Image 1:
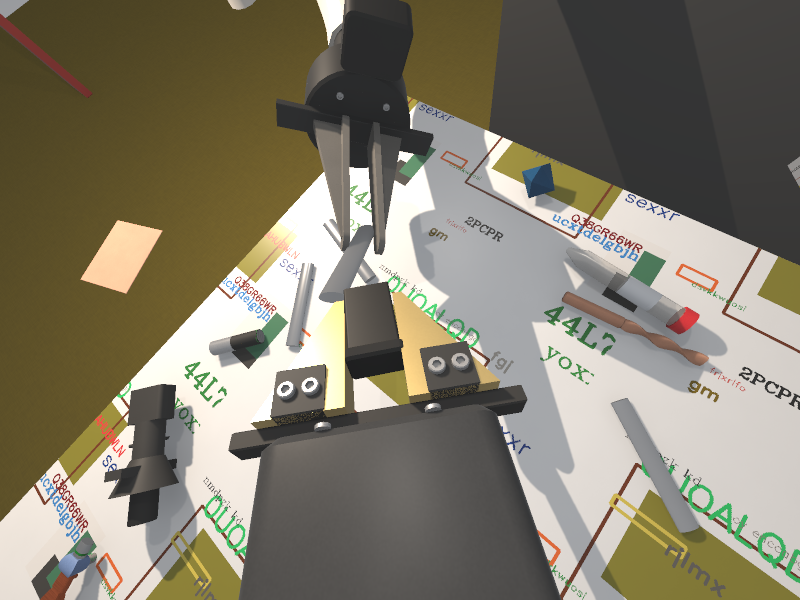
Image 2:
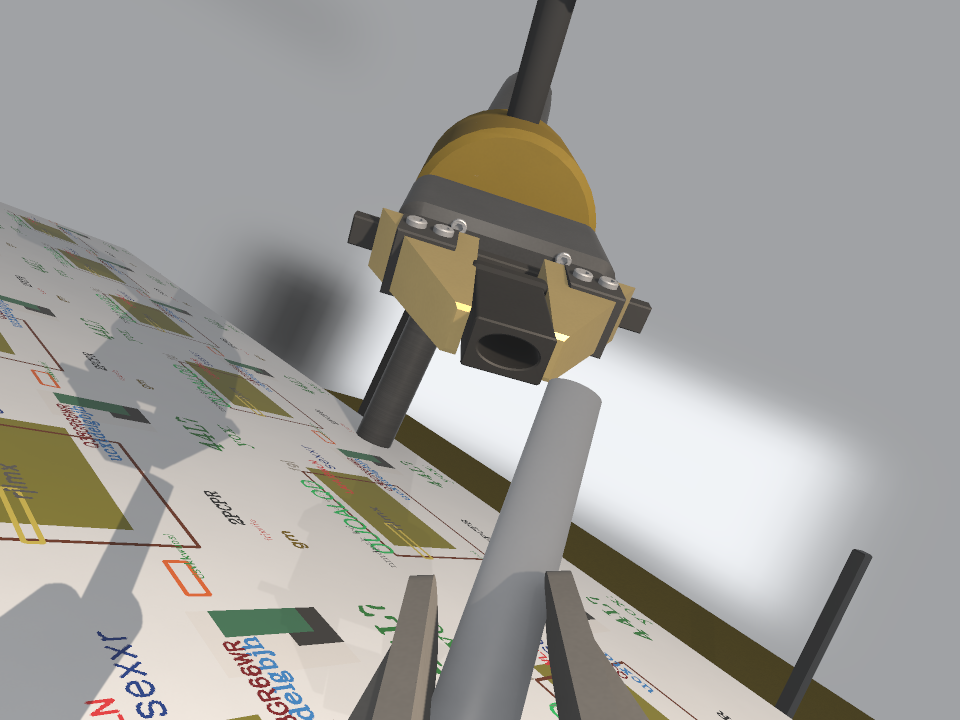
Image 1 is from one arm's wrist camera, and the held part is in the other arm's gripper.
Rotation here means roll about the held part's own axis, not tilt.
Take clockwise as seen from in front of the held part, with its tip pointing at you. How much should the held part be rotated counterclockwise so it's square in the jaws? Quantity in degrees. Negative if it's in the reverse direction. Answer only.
-17.9

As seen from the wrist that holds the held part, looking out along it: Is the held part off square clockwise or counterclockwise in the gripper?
Clockwise

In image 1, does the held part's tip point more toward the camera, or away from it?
Toward

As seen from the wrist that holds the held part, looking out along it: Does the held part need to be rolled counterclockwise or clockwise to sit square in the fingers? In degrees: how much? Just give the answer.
17.9° counterclockwise

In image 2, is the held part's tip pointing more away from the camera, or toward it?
Away
